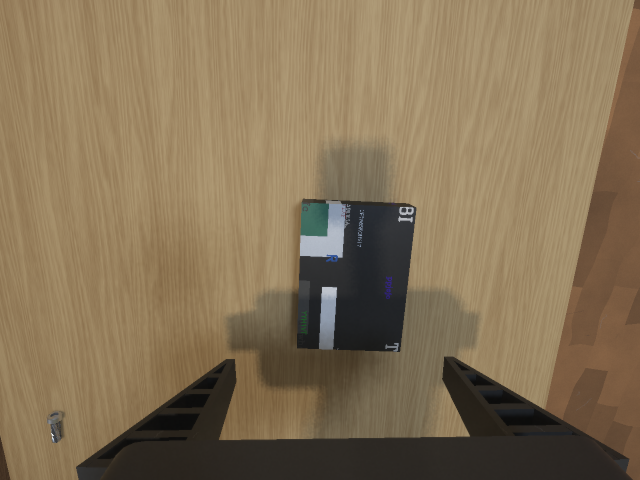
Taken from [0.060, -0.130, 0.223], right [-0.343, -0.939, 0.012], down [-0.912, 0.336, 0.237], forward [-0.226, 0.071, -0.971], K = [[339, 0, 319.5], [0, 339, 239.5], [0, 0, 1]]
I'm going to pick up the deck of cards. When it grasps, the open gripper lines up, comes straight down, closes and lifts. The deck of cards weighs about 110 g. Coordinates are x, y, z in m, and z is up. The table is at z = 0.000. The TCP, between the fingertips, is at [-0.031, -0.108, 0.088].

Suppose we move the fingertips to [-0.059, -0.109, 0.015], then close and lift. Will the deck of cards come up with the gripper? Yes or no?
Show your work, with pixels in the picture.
Open fingertips: [278, 338] and [416, 337]
Their height above the table: 0.015 m
Way in: clear.
The fingers overlap it by 0.005 m from their tips.
Width at the pads: 0.069 m
Once gripped, the pads press on it head-on.
Weight: about 110 g
Center of mass: [352, 276], 0.043 m horizontally from the middle of where it's gripped
The pads can hold that.
Answer: Yes
